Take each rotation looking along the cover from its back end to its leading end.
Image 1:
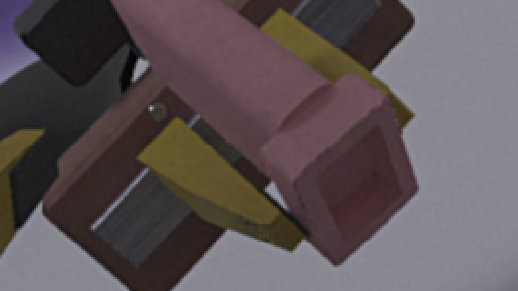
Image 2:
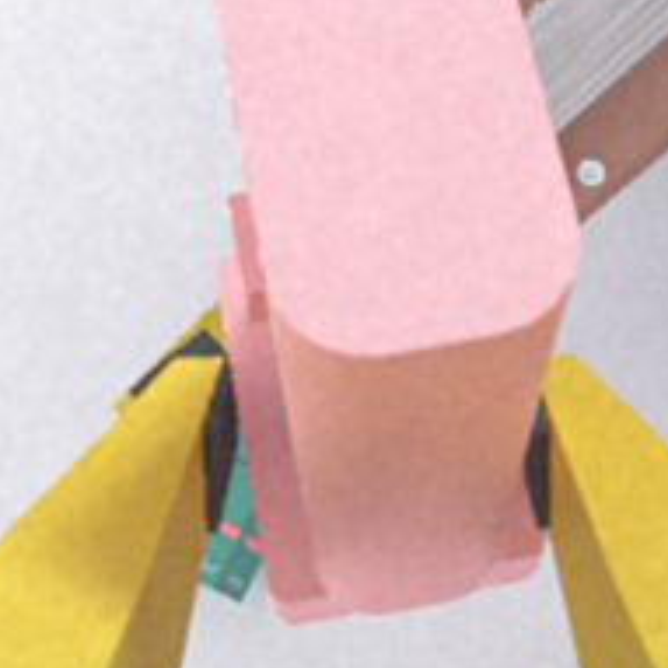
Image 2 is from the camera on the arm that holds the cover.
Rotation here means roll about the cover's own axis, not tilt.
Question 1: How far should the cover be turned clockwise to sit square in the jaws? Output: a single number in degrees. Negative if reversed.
+10
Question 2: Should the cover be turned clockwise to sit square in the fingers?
Yes
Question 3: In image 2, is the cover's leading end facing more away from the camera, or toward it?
Away
